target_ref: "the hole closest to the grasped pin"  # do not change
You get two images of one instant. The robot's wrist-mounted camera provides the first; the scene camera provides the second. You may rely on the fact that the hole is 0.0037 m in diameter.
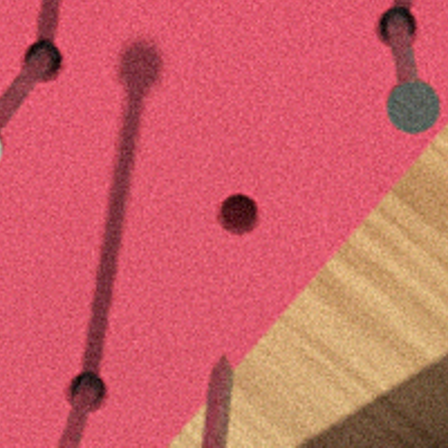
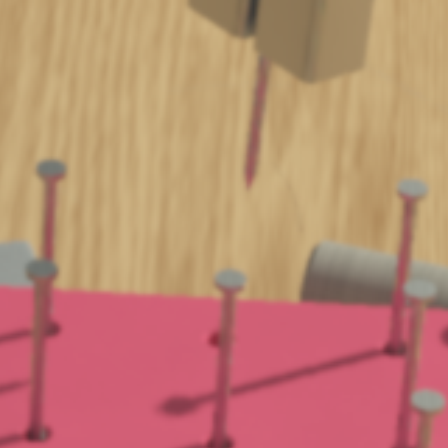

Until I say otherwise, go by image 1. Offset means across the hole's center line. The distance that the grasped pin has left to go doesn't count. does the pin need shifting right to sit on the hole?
no

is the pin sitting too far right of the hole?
yes

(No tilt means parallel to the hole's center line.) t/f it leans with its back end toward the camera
false

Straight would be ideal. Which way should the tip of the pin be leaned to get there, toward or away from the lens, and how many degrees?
Away from the lens, 4°

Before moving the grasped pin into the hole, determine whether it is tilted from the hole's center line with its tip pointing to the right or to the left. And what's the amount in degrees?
1° left

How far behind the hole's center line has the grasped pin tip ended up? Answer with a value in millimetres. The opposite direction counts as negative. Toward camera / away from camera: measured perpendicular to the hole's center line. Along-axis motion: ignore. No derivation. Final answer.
3.2

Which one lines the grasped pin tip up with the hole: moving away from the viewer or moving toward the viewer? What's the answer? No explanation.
toward
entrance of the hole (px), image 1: [238, 212]
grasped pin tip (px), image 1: [224, 355]
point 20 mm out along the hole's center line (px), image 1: [223, 300]
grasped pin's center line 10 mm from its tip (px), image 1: [216, 425]
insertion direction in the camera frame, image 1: [0.01, -0.16, 0.99]
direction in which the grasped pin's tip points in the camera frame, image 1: [0.00, -0.23, 0.97]
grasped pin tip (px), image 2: [248, 189]
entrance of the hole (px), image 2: [219, 338]
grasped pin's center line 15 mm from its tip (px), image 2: [260, 91]
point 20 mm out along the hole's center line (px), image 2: [228, 217]
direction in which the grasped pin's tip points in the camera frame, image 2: [-0.09, 0.85, 0.53]
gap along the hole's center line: 23.1 mm
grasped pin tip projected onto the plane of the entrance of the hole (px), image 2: [237, 329]
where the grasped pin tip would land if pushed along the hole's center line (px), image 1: [241, 244]

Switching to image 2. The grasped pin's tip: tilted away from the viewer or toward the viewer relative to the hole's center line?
toward

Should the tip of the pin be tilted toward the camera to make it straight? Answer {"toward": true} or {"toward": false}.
{"toward": false}
